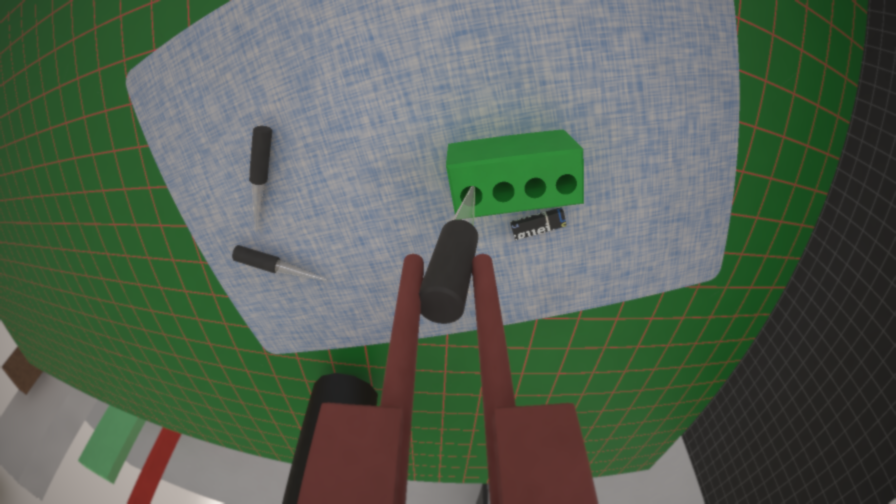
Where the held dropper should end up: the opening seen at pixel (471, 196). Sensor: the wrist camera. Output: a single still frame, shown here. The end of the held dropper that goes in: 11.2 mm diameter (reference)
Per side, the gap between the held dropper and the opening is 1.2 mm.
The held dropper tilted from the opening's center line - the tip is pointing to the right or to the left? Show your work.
Tip at (473, 188)
50 mm back along its center line: (459, 237)
If it were straight, that would be at (476, 237)
The difference has a component of 17.7 px to the left
At about 2.53 px/mm, that's 17.7 / 2.53 = 7.0 mm
Its back end leans asin(7.0 / 50) = 8° that way, so its tip points to the right
Answer: right
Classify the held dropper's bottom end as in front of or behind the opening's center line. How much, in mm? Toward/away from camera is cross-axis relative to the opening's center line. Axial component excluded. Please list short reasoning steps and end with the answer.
Tip at (473, 188), opening at (471, 196)
Gap along the axis ≈ 29.2 mm
Pushed straight in, it lands at (471, 168)
Its miss has a component of 27.5 px toward the viewer
Scale that way ≈ 1.56 px/mm
Offset = 27.5 / 1.56 = 17.6 mm
Answer: 17.6 mm in front
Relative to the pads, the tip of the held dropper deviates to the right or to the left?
right
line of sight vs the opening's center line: 24 deg
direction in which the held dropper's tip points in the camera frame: [0.17, -0.54, 0.82]
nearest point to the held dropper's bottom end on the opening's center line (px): (472, 218)
